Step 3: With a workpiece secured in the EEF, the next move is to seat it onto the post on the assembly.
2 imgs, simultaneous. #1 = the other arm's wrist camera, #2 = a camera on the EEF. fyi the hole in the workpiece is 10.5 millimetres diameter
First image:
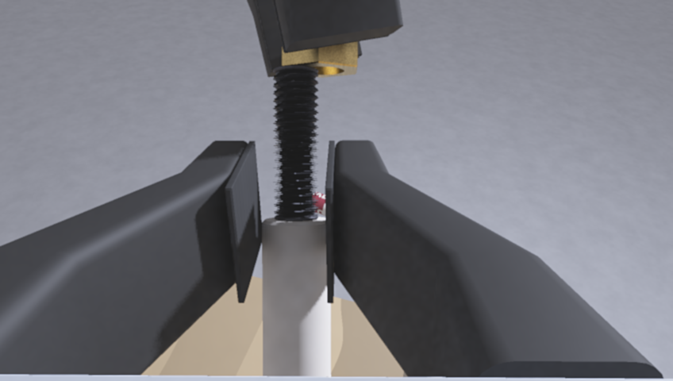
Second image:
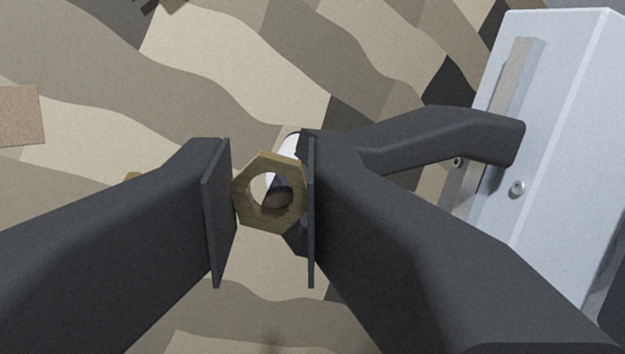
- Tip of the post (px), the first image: [295, 69]
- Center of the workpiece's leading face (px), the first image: [320, 70]
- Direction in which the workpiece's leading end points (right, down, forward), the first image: [0.00, 1.00, 0.06]
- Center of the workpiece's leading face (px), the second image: [272, 187]
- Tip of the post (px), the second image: [280, 211]
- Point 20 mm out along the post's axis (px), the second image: [272, 240]
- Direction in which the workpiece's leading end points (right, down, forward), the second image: [-0.01, -0.21, 0.98]
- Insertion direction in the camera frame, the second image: [0.01, -0.21, 0.98]
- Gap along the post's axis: 0.3 mm
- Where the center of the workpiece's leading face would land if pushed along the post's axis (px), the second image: [272, 186]
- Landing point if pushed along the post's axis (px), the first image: [320, 72]
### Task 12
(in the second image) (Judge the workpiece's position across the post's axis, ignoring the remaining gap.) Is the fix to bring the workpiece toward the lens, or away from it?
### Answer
Away from the lens, 5.0 mm.
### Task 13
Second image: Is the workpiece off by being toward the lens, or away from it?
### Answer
Toward the lens, 5.0 mm.
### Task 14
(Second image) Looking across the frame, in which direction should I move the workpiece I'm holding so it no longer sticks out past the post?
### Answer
To the right.
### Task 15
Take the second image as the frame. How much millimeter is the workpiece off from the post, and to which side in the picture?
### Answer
3.7 mm to the left
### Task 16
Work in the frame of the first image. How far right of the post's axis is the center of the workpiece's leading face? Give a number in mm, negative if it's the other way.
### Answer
5.5
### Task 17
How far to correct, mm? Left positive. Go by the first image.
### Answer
5.5 mm
